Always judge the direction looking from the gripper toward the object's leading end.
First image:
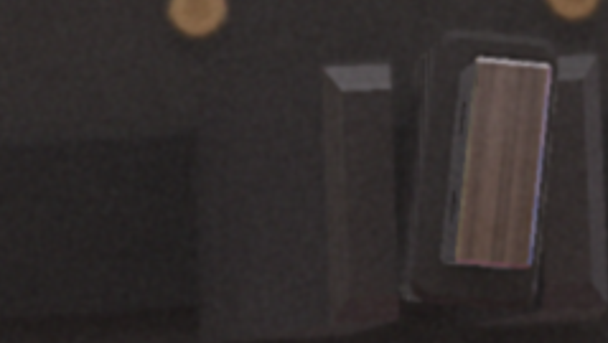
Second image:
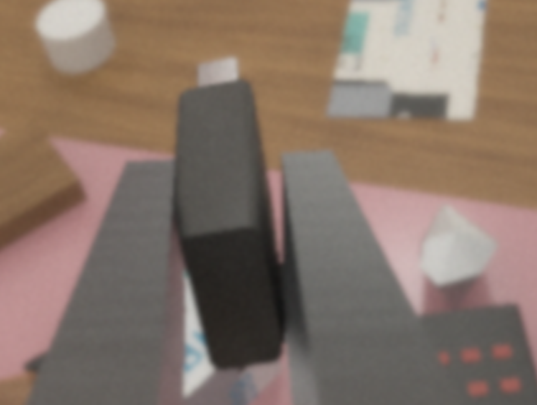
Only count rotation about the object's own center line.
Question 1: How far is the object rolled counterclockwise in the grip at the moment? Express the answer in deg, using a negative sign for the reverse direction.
8.4
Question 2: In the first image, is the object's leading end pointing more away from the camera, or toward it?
toward
